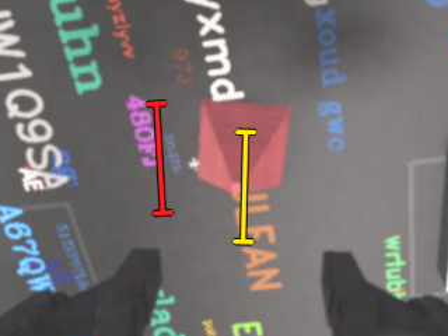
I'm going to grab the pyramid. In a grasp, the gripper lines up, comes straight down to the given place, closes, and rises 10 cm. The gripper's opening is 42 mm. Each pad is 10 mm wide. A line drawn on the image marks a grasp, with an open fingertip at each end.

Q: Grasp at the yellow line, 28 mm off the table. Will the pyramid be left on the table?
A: No
